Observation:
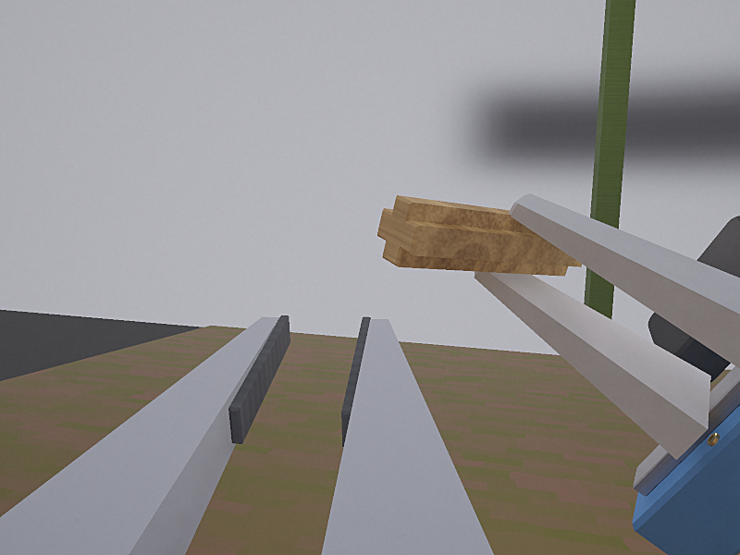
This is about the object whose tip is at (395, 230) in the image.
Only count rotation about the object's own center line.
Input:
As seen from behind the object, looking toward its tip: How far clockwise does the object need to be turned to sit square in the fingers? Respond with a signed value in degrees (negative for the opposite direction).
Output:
-19
